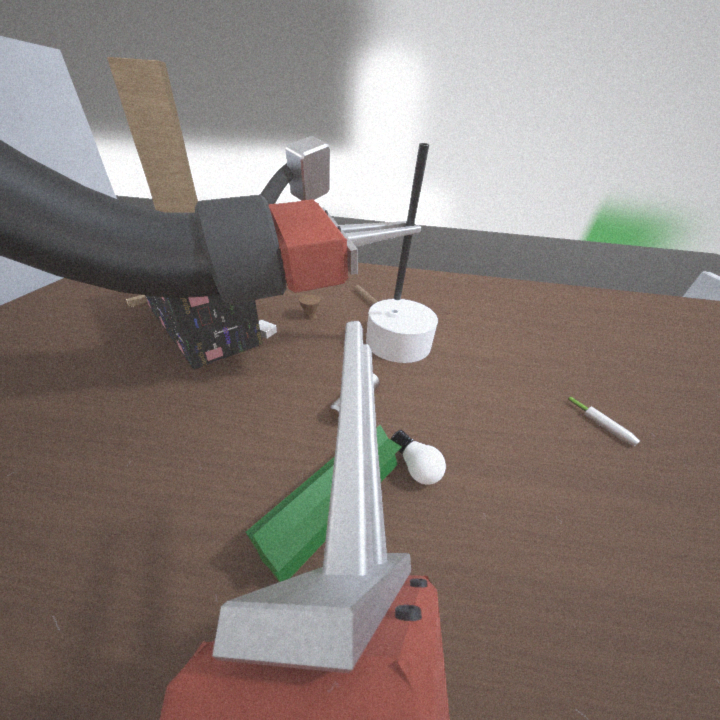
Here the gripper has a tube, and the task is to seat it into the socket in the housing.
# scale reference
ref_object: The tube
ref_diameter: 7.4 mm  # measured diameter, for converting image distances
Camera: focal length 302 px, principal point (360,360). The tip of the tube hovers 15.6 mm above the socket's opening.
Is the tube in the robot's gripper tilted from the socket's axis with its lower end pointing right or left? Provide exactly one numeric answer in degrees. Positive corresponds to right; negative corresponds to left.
-1
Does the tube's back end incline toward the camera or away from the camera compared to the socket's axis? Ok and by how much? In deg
Toward, 10°
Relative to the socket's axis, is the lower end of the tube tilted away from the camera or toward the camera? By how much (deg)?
Away, 10°
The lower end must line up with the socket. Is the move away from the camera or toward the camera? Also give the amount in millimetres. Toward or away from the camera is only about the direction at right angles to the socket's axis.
Hard to tell from this view: probably between 4.0 mm toward and 6.0 mm away. I'd look again from closer, or from another side.
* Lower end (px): (397,298)
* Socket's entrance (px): (394,311)
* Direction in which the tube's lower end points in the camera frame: [-0.05, 0.67, 0.74]
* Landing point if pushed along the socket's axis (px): (395,311)
